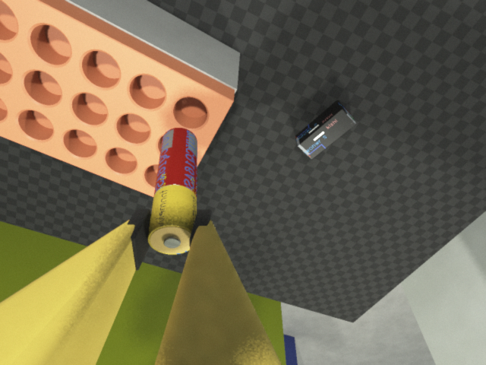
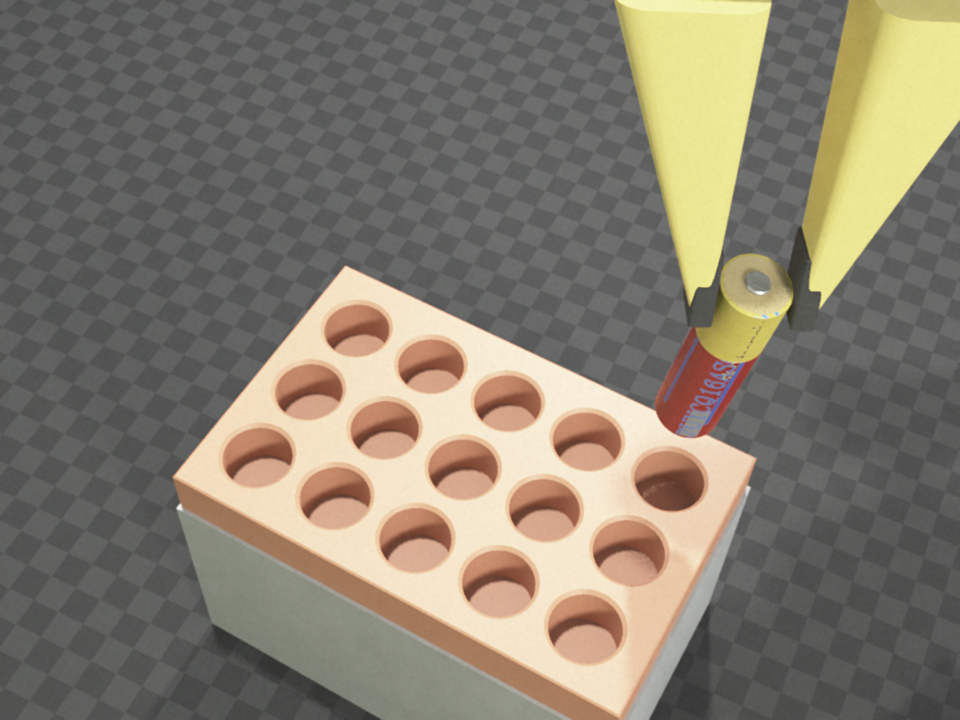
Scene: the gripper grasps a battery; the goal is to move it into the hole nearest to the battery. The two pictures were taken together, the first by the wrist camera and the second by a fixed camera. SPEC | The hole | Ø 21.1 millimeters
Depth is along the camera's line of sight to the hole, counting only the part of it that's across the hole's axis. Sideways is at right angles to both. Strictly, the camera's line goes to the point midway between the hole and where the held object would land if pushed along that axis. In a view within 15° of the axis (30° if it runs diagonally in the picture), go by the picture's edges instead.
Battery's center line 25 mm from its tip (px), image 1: (177, 172)
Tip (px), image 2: (686, 409)
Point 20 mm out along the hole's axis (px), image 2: (679, 443)
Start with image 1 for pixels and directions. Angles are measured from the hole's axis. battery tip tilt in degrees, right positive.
-8
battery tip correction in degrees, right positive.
8
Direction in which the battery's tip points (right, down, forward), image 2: [-0.13, 0.49, 0.86]
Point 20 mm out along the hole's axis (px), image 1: (185, 129)
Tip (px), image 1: (179, 141)
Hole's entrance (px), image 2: (669, 478)
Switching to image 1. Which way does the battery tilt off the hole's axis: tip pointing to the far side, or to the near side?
Near side
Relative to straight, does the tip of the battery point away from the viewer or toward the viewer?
toward
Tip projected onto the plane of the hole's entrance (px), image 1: (189, 112)
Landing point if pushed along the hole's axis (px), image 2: (669, 476)
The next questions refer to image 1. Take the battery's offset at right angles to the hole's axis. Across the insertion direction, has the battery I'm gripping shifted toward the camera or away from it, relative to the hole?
It has shifted toward the camera.
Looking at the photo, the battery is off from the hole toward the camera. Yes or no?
Yes
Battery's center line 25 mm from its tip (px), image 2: (711, 366)
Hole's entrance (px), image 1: (190, 114)
